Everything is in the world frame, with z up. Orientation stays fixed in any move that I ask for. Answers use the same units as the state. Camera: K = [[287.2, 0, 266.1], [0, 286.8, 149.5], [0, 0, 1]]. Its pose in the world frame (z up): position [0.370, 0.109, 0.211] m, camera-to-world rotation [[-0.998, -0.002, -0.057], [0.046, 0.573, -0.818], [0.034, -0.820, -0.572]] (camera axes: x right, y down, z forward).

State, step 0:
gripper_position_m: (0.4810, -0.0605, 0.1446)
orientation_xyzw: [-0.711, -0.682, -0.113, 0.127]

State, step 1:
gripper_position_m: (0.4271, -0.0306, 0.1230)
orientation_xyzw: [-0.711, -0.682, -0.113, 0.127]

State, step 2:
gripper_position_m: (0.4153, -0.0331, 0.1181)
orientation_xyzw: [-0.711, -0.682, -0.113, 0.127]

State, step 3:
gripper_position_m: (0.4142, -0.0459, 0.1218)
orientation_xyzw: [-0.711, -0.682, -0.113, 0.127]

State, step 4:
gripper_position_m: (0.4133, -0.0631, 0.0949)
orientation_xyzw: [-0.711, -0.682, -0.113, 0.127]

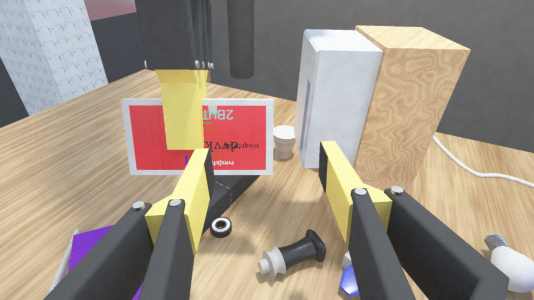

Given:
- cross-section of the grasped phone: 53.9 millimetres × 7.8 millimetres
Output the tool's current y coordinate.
-0.0631
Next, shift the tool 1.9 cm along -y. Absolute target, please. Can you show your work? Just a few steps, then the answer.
Now at (0.4133, -0.0631, 0.0949)
Move by (0.0000, -0.0190, 0.0000)
x: 0.4133 + 0.0000 = 0.4133
y: -0.0631 - 0.0190 = -0.0821
z: 0.0949 + 0.0000 = 0.0949
So: (0.4133, -0.0821, 0.0949)
